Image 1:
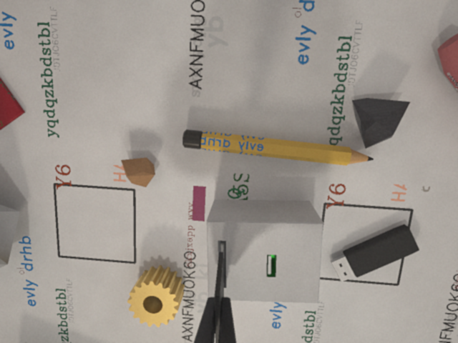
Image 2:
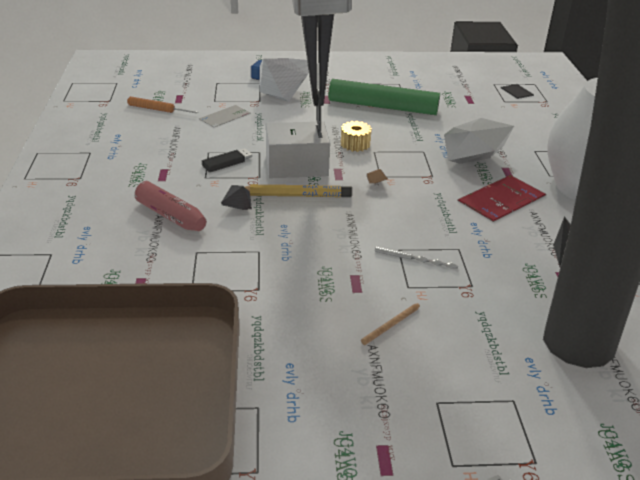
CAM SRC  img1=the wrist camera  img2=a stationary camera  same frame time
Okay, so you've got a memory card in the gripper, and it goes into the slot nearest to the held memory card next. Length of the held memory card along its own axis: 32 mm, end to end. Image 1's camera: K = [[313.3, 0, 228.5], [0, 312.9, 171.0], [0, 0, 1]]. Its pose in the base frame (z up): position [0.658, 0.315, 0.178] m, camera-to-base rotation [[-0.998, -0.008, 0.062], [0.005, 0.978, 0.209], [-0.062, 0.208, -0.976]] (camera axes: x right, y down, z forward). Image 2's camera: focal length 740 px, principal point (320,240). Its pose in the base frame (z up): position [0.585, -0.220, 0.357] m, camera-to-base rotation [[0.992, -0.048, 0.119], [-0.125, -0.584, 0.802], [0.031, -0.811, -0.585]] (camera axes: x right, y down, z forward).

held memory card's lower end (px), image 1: (221,273)
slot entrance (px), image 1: (222,264)
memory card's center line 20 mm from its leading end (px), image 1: (219,300)
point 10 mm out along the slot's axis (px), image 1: (220,275)
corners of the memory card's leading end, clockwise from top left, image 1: (218,251), (223,251), (224,294), (219,294)
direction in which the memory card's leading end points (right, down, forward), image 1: [0.02, -0.27, 0.96]
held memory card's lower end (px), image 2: (318,126)
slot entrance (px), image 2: (319,131)
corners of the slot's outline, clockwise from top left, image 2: (315,124), (319,124), (322,137), (318,137)
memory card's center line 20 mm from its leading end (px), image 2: (318,105)
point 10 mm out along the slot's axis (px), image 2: (319,121)
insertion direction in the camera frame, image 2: [-0.03, 0.81, 0.58]
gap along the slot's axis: 4.2 mm
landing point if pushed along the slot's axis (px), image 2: (318,130)
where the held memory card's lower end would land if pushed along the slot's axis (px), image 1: (222,269)
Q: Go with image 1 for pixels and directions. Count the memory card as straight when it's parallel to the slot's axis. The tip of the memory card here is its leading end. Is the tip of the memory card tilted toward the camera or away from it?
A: toward
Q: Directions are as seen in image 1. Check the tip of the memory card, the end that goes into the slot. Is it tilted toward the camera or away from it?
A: Toward the camera
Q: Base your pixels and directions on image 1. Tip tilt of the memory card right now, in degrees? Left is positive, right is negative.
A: +3°
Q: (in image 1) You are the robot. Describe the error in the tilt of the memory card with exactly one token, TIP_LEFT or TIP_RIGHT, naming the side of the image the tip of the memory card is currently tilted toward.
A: TIP_LEFT
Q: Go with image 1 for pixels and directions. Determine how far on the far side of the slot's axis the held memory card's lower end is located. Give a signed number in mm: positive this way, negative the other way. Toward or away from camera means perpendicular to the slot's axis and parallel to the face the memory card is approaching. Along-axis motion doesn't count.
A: 2.3
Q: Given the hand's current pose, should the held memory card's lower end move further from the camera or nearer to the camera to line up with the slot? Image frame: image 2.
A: nearer
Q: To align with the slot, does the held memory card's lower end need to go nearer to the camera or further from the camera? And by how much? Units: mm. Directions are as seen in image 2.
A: 2.4 mm nearer
